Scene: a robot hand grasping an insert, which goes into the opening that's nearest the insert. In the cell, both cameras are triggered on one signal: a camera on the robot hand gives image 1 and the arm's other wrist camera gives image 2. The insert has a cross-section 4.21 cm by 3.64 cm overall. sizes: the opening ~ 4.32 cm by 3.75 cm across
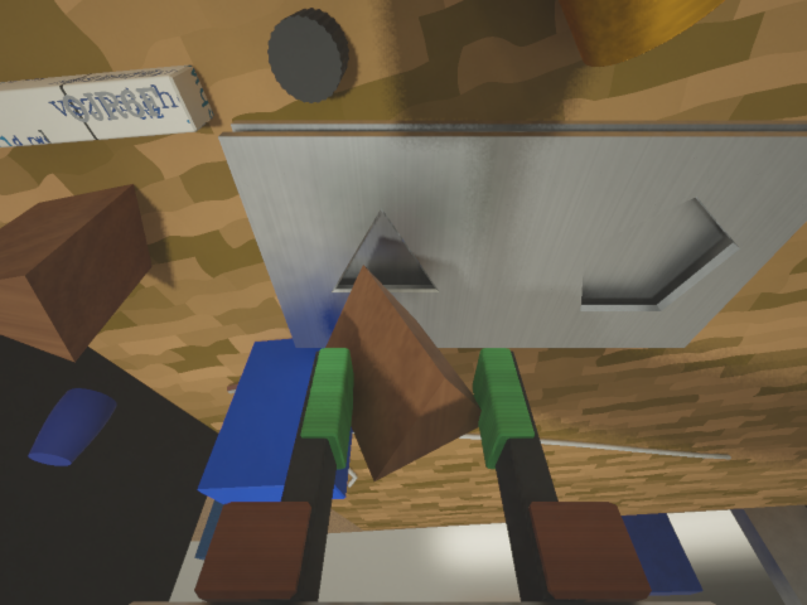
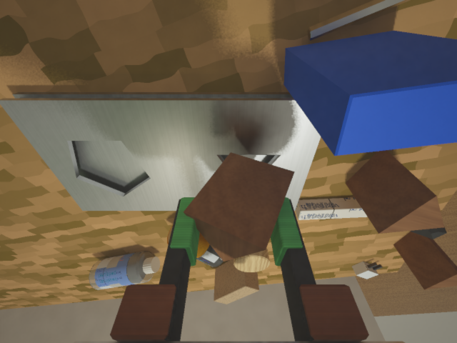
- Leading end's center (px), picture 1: (369, 316)
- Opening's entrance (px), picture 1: (384, 268)
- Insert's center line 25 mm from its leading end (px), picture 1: (397, 362)
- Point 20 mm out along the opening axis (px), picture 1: (382, 303)
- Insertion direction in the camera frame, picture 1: [0.00, -0.71, 0.70]
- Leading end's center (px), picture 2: (258, 175)
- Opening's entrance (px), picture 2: (247, 169)
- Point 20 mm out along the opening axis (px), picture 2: (249, 187)
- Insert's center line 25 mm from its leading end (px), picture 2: (243, 202)
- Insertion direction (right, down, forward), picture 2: [0.00, -0.65, 0.76]
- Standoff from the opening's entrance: 17.5 mm
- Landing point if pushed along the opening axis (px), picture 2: (256, 159)
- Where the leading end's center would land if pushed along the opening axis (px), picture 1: (371, 285)

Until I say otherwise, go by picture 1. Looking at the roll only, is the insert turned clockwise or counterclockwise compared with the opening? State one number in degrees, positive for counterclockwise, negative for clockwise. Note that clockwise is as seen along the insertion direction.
0.0

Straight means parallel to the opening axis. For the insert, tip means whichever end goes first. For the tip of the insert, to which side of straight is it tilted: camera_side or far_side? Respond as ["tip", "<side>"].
["tip", "far_side"]

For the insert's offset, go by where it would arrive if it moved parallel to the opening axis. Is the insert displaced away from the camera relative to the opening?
Yes

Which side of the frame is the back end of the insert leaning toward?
Right

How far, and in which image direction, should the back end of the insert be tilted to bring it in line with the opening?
26.2° to the left
